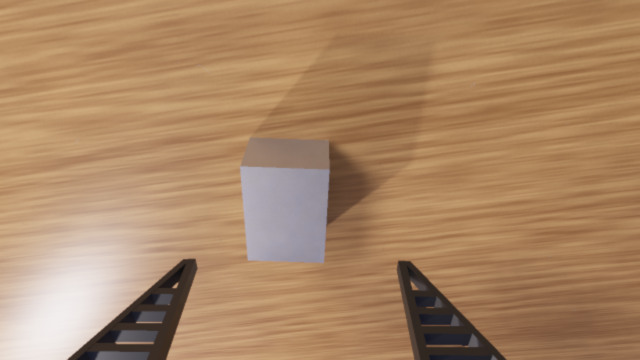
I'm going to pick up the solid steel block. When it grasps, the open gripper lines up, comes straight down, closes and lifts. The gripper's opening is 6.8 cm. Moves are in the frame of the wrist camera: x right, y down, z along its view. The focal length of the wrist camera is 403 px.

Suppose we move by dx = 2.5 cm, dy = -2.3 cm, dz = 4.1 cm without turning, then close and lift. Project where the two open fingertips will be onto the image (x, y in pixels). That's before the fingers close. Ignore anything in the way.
(281, 192) and (436, 194)

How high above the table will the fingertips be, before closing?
0.2 cm

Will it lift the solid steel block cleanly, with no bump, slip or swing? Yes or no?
No
